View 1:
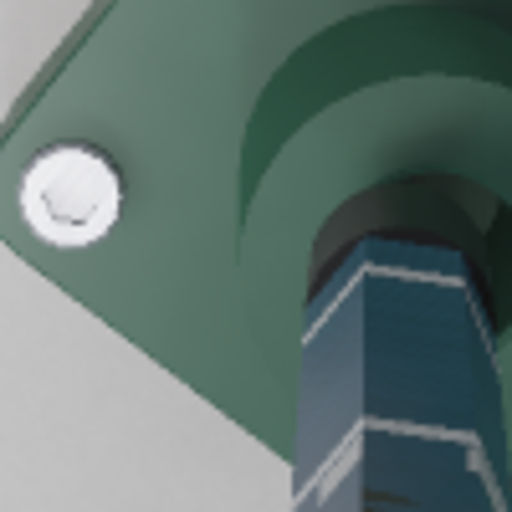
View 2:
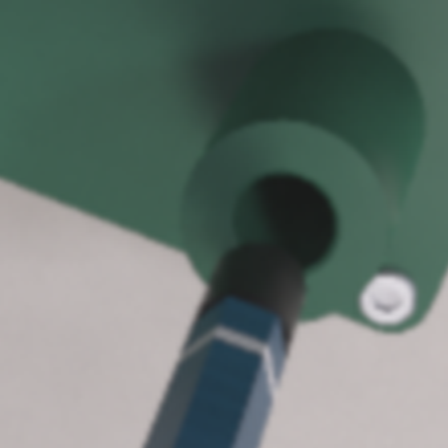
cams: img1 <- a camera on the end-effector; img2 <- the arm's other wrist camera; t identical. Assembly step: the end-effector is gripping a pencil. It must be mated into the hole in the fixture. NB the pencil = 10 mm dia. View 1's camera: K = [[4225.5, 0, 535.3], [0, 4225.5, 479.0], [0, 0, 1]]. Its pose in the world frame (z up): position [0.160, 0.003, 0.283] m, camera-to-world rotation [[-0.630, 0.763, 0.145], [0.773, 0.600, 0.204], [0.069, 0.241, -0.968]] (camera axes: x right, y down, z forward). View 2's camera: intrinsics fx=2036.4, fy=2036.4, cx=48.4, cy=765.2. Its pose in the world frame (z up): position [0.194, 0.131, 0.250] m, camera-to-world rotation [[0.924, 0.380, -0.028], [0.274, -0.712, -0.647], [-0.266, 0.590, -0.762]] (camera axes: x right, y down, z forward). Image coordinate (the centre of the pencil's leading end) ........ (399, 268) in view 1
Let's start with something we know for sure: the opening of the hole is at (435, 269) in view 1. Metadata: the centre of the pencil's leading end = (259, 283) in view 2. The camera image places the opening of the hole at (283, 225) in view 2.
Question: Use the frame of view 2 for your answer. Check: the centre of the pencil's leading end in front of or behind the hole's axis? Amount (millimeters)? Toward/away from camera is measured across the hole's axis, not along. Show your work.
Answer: Leading end at (259, 283), hole at (283, 225)
Gap along the axis ≈ 8.4 mm
Pushed straight in, it lands at (274, 250)
Its miss has a component of 26.2 px away from the viewer
Scale that way ≈ 8.98 px/mm
Offset = 26.2 / 8.98 = 2.9 mm
Answer: Behind, 2.9 mm

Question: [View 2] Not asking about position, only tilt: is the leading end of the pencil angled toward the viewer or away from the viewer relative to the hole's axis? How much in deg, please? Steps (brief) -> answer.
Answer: Leading end at (259, 283)
30 mm back along its center line: (209, 425)
If it were straight, that would be at (198, 418)
The difference has a component of 2.3 px away from the viewer
At about 9.65 px/mm, that's 2.3 / 9.65 = 0.2 mm
Its tail end leans asin(0.2 / 30) = 0° that way
Answer: 0 degrees
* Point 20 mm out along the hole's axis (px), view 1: (452, 342)
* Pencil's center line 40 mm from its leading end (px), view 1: (403, 458)
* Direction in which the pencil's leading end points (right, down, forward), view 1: [-0.04, -0.27, 0.96]
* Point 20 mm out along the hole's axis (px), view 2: (246, 305)
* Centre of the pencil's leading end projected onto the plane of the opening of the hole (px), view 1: (393, 239)
